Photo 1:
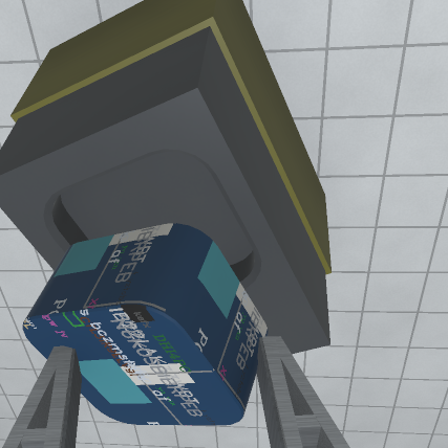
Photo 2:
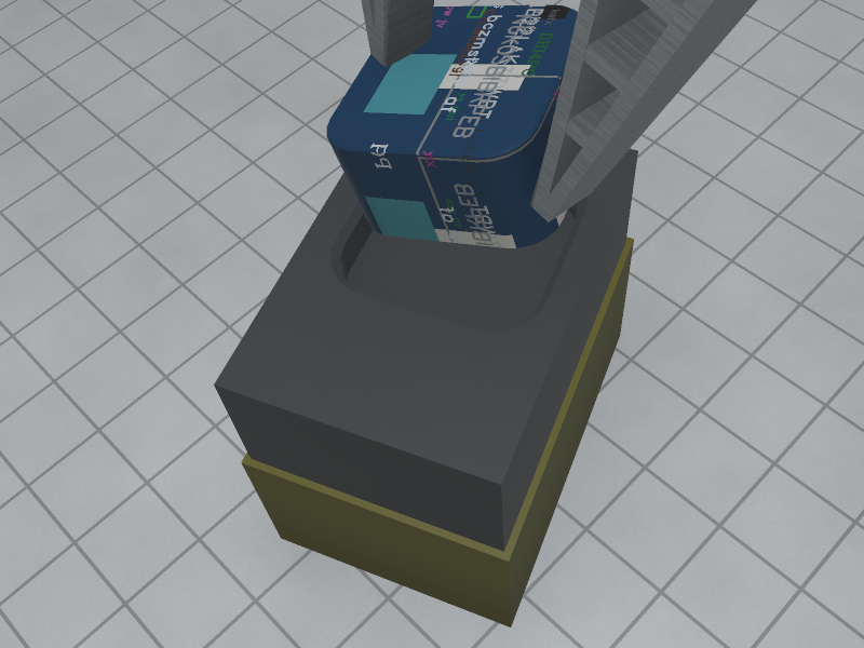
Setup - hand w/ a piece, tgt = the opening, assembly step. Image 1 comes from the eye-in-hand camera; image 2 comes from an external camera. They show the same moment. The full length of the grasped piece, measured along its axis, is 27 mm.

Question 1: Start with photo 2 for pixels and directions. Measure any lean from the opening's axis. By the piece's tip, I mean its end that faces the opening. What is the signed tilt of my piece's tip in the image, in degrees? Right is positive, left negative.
12°
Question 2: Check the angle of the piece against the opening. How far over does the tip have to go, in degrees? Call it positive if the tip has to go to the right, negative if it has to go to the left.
-12°
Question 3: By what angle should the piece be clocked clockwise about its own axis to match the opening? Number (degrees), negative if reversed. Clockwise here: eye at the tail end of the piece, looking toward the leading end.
1
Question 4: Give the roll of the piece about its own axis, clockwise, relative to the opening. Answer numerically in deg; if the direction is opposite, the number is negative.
-1
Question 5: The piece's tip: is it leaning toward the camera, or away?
toward
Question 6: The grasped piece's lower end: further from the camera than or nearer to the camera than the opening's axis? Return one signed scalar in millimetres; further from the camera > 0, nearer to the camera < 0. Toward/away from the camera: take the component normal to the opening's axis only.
-3.9
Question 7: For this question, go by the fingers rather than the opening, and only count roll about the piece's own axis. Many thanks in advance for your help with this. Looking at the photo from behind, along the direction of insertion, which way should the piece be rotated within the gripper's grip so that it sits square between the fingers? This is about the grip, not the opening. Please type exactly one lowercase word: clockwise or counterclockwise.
clockwise
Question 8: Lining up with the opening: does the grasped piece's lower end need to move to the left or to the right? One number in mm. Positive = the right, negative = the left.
-6.8
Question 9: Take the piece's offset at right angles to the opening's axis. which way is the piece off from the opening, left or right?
right
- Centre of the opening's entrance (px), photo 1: (154, 243)
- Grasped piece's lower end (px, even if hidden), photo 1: (167, 295)
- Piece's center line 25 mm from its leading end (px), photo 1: (134, 369)
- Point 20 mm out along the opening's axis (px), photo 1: (144, 289)
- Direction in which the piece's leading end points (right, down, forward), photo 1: [0.31, -0.75, 0.58]
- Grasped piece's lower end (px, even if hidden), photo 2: (485, 167)
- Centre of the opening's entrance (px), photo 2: (460, 225)
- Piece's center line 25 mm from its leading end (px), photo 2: (455, 80)
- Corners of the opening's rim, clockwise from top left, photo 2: (407, 131), (591, 177), (522, 336), (322, 276)
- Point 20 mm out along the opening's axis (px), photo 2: (455, 171)
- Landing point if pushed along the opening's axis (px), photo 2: (488, 235)
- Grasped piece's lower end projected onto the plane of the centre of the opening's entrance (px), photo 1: (177, 237)
